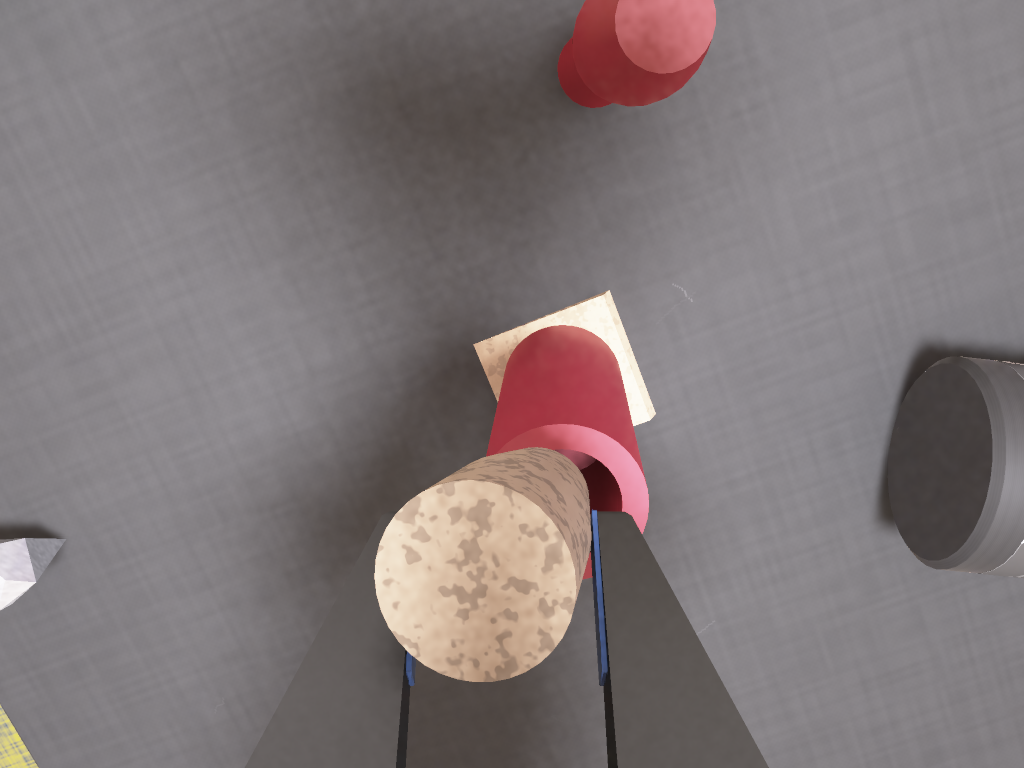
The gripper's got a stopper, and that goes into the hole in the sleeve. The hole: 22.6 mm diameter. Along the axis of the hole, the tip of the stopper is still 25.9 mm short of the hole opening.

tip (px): [537, 498]
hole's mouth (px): [562, 504]
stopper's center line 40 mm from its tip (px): [481, 571]
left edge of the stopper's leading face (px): [486, 495]
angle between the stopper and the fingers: 47°
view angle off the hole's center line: 24°
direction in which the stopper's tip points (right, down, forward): [0.20, -0.10, 0.98]
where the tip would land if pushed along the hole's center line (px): [540, 442]
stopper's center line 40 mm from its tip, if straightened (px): [528, 635]
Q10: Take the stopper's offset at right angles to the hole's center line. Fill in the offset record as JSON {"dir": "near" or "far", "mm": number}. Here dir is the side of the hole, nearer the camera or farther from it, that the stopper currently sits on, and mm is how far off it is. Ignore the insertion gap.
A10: {"dir": "near", "mm": 12.4}
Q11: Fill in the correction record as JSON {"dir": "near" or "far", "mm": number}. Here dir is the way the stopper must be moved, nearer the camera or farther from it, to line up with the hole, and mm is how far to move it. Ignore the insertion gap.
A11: {"dir": "far", "mm": 12.4}
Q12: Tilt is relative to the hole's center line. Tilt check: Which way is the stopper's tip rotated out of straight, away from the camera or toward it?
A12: The tip is rotated 11° away from the camera.
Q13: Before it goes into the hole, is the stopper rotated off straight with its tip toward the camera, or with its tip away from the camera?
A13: It's rotated with its tip away from the camera.
